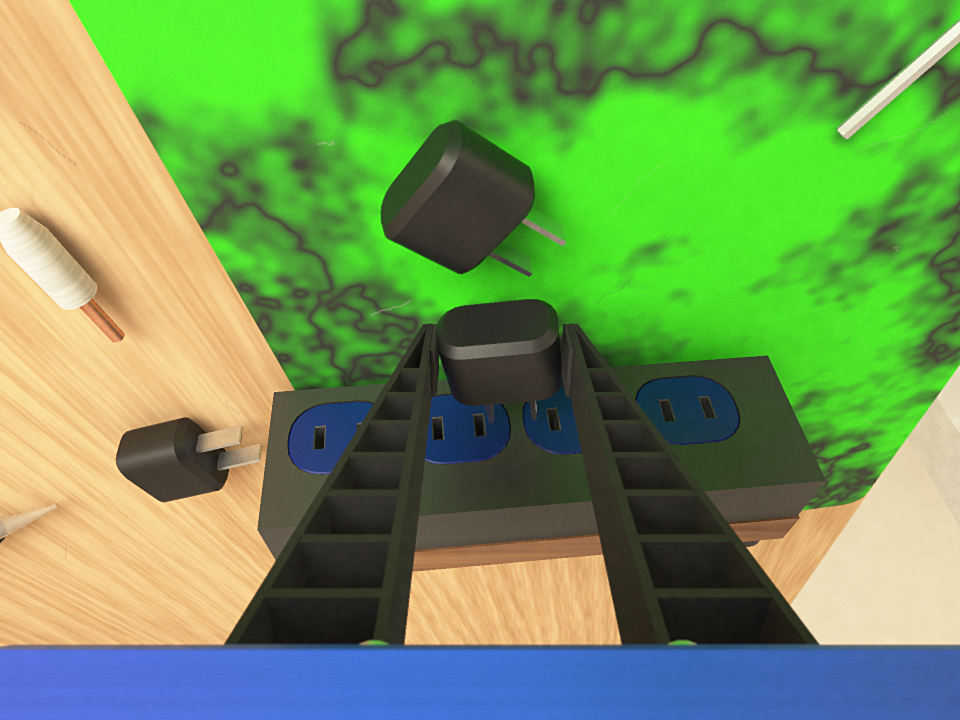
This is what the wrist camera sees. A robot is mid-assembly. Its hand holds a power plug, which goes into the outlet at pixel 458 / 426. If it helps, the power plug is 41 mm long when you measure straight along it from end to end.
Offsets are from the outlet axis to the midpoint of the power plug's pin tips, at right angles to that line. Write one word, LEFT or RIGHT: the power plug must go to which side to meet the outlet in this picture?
LEFT
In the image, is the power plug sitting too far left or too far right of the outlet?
Right
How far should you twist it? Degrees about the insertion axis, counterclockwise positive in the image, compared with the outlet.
+5
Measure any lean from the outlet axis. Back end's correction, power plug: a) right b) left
a
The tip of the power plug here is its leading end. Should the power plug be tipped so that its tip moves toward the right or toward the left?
Its tip should move toward the left.
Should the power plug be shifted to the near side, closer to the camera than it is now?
Yes
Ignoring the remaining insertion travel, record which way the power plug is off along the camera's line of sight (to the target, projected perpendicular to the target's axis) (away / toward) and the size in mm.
Away, 1.1 mm
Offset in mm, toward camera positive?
-1.1 mm
